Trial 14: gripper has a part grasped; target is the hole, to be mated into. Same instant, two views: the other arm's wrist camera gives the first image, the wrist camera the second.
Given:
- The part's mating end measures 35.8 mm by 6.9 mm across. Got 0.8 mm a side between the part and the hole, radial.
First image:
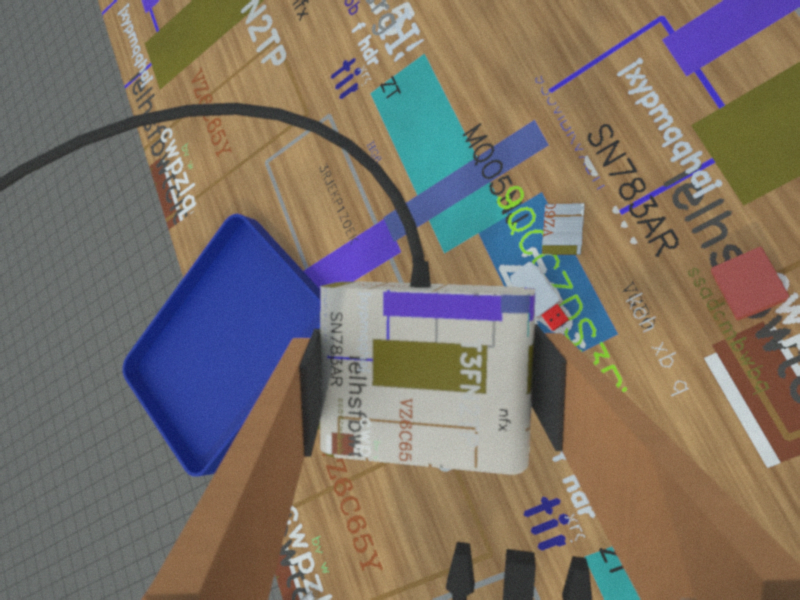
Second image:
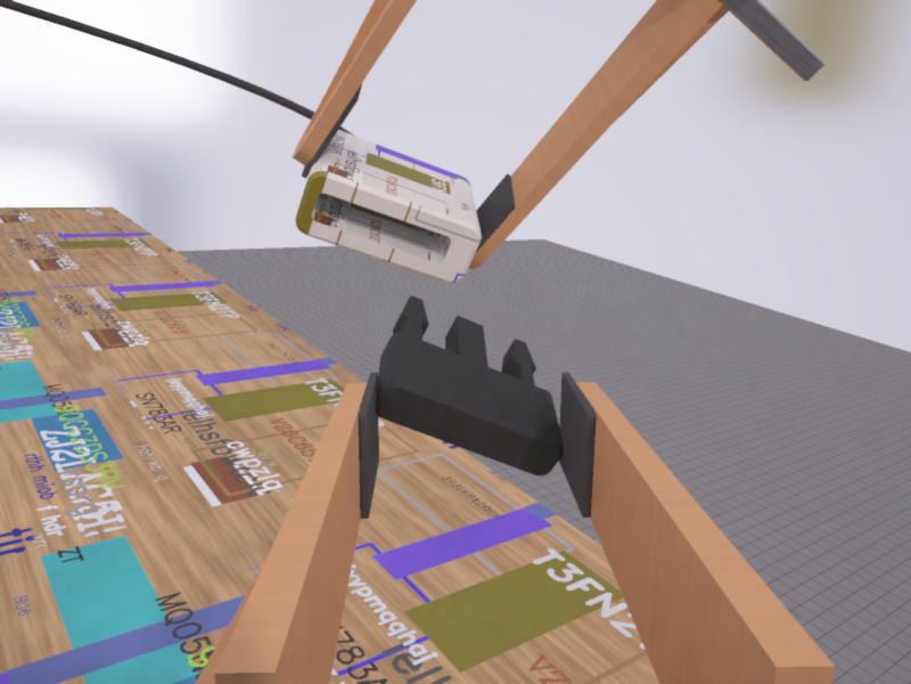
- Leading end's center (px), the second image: (464, 330)
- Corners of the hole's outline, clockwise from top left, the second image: (319, 191), (453, 238), (441, 264), (310, 219)
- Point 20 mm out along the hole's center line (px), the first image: (416, 532)
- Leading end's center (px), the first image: (520, 555)
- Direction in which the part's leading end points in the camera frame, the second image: [-0.02, -0.50, 0.87]
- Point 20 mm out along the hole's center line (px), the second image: (380, 261)
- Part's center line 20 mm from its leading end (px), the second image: (467, 373)
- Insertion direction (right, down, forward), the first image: [0.01, -0.99, -0.11]
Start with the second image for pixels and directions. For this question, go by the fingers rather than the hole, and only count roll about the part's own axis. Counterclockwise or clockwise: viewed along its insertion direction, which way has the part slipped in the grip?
It has slipped clockwise in the grip.
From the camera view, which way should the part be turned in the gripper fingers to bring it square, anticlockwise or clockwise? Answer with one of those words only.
anticlockwise
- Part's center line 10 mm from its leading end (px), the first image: (517, 594)
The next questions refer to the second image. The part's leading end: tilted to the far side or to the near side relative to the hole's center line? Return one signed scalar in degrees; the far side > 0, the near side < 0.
1
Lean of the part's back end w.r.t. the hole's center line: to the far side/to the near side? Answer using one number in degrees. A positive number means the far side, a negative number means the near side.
-1
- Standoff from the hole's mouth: 26.5 mm
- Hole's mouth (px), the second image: (382, 229)
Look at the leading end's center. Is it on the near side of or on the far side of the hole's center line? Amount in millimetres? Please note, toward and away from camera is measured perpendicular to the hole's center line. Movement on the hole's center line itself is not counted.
16.7 mm to the far side
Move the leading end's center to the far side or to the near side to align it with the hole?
Near side
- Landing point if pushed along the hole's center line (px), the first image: (524, 451)
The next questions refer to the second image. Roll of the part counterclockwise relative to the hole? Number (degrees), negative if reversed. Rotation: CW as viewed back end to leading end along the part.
-4
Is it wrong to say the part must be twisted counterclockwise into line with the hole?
No
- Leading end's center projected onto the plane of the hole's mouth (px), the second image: (457, 282)
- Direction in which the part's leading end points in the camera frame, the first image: [0.05, -0.99, -0.11]
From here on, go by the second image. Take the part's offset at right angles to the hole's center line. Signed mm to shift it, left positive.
19.9 mm
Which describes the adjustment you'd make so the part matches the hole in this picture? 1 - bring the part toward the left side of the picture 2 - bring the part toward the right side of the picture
1
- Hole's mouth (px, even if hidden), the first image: (417, 452)
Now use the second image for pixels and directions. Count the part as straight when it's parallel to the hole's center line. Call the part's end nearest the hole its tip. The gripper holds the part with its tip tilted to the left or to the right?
The tip is tilted to the right.
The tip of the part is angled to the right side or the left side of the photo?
It is angled to the right side.
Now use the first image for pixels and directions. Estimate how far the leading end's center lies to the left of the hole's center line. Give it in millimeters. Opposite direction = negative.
-25.5
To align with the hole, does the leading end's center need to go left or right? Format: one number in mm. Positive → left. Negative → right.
25.5
